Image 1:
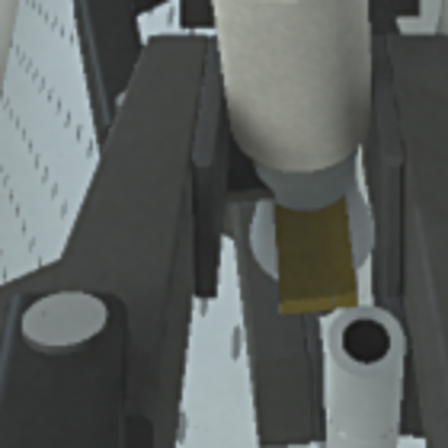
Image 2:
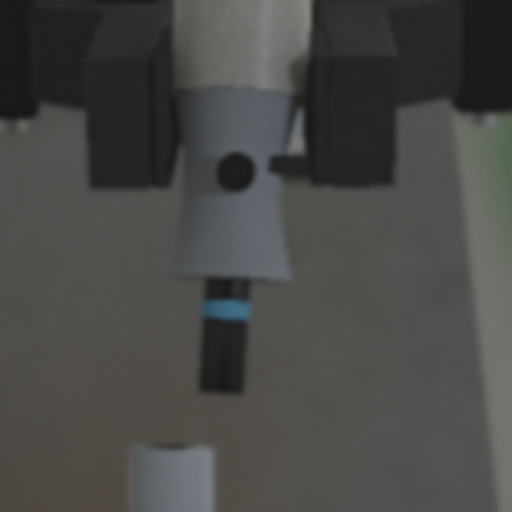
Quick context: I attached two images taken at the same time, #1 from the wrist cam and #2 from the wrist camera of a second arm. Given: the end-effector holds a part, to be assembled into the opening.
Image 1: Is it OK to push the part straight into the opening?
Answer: Not yet. Swing the part's back end 4° right, pivoting on its tip. Shift the part 5 mm right and 1 mm to the near side. Then guide it straight in.

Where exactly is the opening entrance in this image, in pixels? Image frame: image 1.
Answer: [366, 340]

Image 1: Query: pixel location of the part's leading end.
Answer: [318, 298]

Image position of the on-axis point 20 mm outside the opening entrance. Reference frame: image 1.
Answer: [371, 210]

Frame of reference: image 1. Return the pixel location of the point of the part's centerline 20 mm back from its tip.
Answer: [305, 159]

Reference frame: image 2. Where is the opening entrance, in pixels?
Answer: [170, 447]

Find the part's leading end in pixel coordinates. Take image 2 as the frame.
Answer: [221, 393]

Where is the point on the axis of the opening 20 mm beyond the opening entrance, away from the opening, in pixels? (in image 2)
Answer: [170, 222]

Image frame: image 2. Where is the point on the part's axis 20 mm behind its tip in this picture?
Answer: [233, 166]

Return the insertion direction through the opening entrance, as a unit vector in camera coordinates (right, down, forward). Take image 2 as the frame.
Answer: [0.00, 1.00, -0.10]

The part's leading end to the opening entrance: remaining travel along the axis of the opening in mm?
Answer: 5 mm

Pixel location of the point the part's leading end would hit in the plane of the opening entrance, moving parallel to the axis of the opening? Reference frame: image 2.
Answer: [221, 448]

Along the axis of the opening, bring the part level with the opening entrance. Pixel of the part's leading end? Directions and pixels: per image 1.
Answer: [318, 327]
